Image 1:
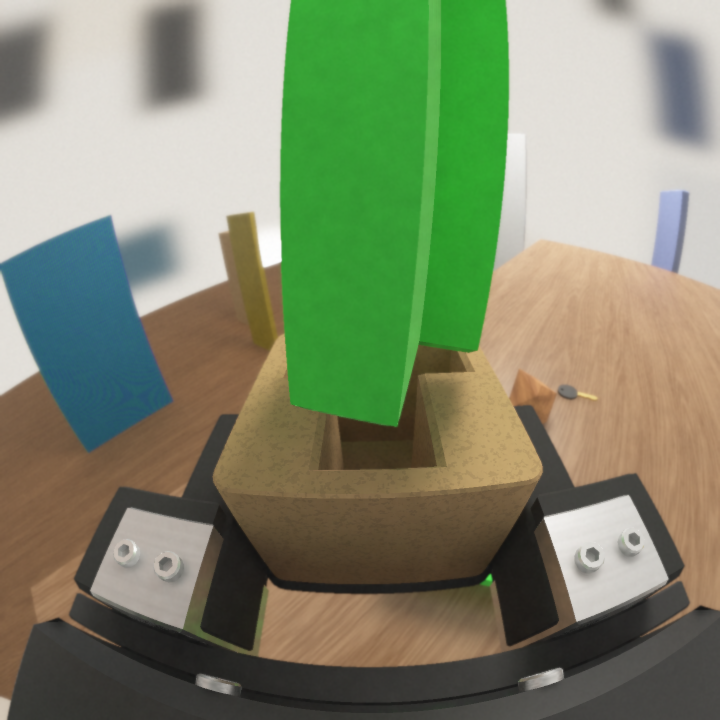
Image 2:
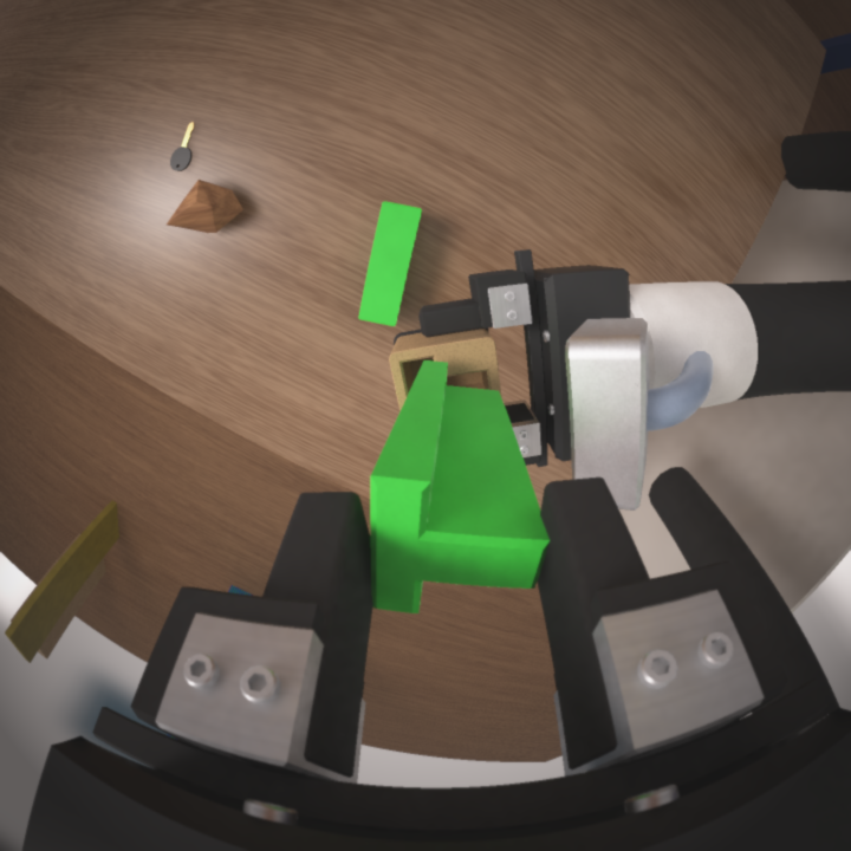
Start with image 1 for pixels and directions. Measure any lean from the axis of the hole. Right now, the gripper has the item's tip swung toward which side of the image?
Left

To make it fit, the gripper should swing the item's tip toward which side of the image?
Right

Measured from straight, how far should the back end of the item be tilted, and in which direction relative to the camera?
2.7°, toward the camera

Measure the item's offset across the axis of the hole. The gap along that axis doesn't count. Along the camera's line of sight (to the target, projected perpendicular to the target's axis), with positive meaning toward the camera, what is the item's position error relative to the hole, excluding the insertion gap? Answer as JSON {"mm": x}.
{"mm": 4}

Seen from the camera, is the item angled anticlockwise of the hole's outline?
No

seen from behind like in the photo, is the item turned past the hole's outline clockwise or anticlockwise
clockwise

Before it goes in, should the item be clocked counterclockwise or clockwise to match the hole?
counterclockwise
